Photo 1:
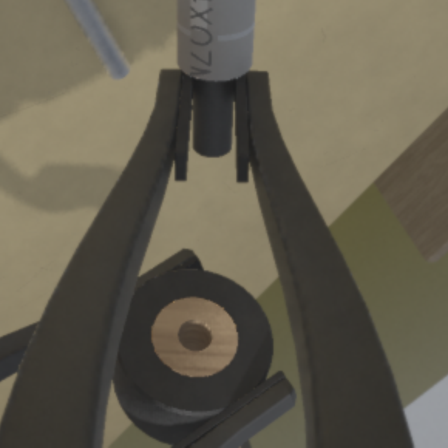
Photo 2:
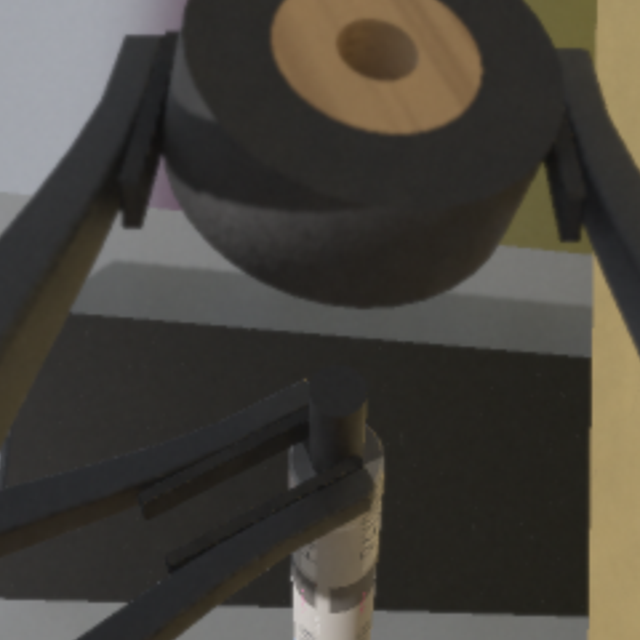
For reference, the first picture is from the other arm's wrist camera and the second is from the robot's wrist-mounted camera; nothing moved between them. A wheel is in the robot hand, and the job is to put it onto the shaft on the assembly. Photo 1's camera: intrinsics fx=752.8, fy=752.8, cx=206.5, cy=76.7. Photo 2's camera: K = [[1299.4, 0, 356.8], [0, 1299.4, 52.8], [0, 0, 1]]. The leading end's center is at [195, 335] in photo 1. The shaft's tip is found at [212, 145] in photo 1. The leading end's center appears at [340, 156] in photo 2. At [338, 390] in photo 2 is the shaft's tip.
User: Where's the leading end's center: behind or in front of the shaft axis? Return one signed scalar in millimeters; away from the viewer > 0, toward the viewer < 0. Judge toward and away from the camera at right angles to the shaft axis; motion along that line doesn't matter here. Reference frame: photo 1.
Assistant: -2.2
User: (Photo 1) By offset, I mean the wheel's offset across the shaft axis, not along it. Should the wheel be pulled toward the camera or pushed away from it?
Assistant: pushed
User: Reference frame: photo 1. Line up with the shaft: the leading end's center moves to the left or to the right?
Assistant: right
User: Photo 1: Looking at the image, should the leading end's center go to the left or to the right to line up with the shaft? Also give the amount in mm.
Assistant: right, 3.3 mm
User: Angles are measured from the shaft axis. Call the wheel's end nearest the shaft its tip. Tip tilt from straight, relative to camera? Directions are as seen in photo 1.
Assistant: 10° toward the camera.
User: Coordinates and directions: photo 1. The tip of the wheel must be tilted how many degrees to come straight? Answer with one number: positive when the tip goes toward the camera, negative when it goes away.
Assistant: -10°
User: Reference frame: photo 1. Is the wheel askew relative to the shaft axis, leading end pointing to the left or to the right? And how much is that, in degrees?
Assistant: right, 6 degrees
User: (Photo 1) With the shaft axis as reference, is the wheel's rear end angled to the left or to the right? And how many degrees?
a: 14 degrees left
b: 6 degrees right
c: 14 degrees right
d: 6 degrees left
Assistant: d
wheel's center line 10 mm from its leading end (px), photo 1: [191, 353]
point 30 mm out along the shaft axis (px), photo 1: [209, 239]
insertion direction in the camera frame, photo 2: [-0.02, 0.70, 0.72]
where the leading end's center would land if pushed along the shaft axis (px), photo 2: [335, 412]
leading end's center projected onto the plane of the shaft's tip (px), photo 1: [198, 150]
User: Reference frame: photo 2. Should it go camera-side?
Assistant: No.
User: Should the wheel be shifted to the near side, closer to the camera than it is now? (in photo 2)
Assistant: No
